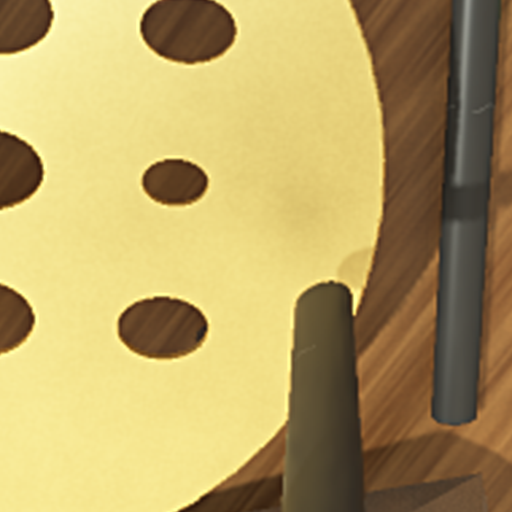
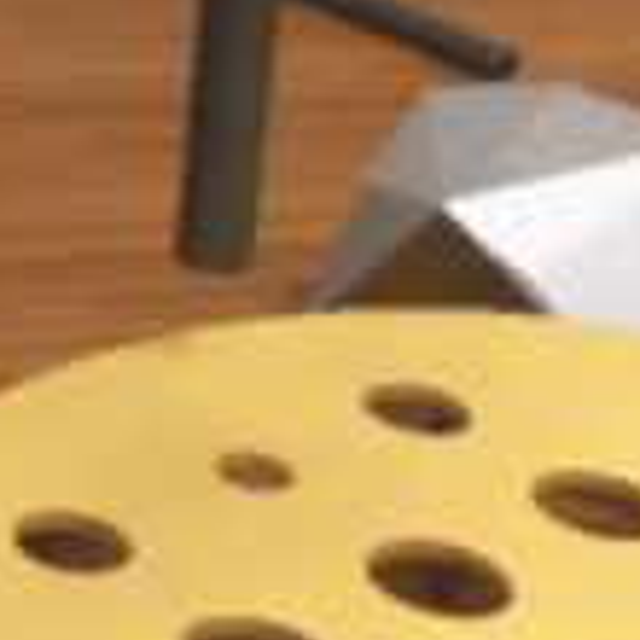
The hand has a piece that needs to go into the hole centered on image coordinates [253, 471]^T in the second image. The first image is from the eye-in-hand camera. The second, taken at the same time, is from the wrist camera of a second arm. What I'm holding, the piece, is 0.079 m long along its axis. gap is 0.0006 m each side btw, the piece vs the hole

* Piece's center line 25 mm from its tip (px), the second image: (235, 45)
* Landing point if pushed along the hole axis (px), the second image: (211, 363)
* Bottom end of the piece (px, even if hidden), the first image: (323, 301)
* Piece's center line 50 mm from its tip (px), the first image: (323, 486)
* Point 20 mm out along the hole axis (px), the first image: (176, 227)
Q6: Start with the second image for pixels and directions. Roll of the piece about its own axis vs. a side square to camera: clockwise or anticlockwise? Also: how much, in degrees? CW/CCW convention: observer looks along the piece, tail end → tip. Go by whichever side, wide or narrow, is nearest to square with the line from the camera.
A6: Hard to tell from this view: probably between 47 degrees clockwise and 13 degrees clockwise. I'd look again from closer, or from another side.
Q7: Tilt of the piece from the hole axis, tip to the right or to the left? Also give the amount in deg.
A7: Left, 4 degrees
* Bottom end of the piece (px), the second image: (212, 263)
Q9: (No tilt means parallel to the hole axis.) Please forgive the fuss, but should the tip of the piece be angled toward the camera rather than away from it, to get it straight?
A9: Yes
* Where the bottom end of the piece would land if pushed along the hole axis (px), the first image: (313, 271)
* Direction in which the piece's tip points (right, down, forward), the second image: [-0.16, 0.84, 0.53]
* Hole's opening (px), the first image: (175, 182)
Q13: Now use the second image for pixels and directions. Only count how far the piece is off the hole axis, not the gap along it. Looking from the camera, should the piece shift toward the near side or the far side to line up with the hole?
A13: Near side
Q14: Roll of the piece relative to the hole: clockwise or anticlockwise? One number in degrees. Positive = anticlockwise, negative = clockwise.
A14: 31
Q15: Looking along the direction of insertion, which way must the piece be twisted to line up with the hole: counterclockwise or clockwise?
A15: clockwise
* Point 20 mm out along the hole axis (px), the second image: (258, 286)
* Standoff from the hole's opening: 11.5 mm
